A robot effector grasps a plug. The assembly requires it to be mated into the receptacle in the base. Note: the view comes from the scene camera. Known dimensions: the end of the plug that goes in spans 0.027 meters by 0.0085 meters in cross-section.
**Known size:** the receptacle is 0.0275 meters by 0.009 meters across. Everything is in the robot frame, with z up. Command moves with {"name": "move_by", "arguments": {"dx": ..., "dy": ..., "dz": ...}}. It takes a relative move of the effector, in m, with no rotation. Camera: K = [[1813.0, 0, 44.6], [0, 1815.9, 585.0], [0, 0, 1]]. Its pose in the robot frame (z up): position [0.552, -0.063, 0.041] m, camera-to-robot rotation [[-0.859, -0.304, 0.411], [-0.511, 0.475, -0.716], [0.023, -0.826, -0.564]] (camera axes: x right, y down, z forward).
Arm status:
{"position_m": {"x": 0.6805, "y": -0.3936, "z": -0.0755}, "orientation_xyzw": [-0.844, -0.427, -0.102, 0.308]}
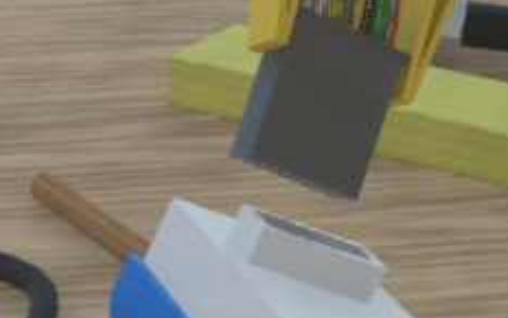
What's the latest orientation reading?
[-0.844, -0.427, -0.102, 0.308]
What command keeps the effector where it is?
{"name": "move_by", "arguments": {"dx": 0.0000, "dy": 0.0000, "dz": 0.0000}}
